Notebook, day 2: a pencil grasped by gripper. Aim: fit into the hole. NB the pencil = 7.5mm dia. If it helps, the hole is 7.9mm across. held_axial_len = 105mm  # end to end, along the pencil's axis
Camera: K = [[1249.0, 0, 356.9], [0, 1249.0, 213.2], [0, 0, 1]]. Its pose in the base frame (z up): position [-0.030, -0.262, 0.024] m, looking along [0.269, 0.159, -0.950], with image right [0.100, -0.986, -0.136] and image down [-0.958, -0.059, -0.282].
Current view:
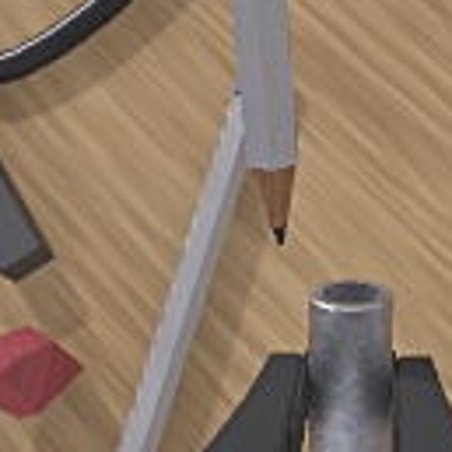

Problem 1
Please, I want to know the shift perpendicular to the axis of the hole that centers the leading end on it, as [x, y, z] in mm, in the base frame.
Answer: [1.4, -9.2, -2.1]
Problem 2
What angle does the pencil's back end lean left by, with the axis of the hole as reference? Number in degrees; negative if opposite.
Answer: 4
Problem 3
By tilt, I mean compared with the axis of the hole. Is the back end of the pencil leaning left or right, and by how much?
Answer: Left, 4°
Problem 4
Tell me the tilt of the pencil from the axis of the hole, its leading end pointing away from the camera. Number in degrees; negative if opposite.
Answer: 6
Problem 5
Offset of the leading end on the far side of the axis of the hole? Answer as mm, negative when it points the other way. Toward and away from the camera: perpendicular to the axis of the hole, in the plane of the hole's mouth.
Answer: -0.6
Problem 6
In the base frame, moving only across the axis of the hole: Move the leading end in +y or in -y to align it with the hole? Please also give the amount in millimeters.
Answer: -y, 9.2 mm
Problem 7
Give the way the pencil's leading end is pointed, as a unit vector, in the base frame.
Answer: [-0.76, -0.04, -0.64]
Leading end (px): (280, 244)
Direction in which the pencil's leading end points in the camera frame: [0.05, 0.92, 0.40]
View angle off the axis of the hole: 69 degrees
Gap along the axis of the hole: 7.1 mm
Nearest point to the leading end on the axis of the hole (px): (351, 243)
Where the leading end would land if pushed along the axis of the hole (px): (281, 294)
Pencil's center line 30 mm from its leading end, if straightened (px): (278, 21)
